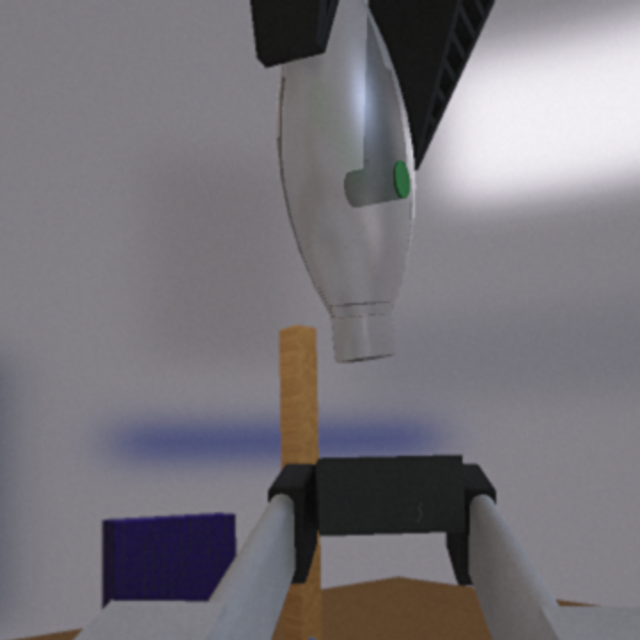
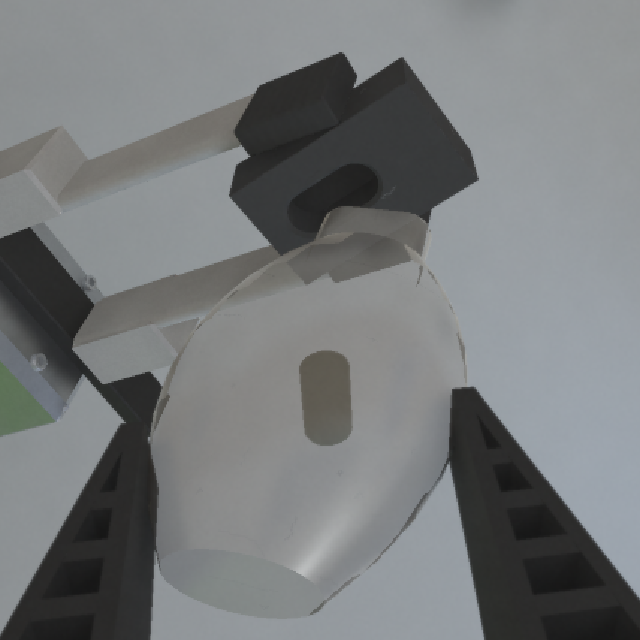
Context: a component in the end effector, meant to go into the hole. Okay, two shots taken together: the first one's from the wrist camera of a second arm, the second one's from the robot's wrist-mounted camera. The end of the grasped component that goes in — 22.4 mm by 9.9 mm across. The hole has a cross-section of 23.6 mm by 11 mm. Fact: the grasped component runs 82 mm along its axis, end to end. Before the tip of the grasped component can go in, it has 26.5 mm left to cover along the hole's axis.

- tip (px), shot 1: (366, 358)
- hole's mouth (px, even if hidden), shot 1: (379, 460)
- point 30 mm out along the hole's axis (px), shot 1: (375, 333)
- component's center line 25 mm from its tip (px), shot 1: (357, 258)
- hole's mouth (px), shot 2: (332, 200)
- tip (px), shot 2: (378, 228)
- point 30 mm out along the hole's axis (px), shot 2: (330, 272)
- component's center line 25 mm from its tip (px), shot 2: (348, 306)
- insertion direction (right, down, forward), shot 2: [-0.03, -0.41, 0.91]
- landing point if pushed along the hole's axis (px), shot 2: (374, 169)
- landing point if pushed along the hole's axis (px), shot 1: (369, 462)
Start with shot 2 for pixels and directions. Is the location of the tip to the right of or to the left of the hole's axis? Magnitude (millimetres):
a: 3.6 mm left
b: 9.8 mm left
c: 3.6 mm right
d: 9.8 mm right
d
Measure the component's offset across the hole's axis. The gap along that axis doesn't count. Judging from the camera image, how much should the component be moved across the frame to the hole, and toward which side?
9.8 mm toward the left
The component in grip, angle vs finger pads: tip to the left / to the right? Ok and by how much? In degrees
right, 20°
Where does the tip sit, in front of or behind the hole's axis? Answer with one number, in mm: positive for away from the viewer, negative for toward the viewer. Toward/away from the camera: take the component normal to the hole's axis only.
-8.1
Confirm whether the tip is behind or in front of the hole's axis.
in front
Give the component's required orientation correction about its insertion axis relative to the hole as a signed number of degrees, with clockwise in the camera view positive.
-34°
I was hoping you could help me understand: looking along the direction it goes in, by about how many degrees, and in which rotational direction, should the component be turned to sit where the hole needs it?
34° counterclockwise
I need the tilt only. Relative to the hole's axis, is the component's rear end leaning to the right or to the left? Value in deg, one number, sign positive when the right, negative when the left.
-14
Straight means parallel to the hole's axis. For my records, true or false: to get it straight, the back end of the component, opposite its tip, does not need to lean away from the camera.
True
